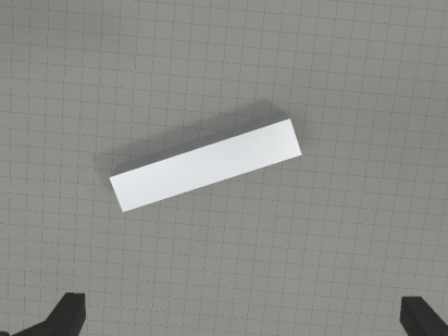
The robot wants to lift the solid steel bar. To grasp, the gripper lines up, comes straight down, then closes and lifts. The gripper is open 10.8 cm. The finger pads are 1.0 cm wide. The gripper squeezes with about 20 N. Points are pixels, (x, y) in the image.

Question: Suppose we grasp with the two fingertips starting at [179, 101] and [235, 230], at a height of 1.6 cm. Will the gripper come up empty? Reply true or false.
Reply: false
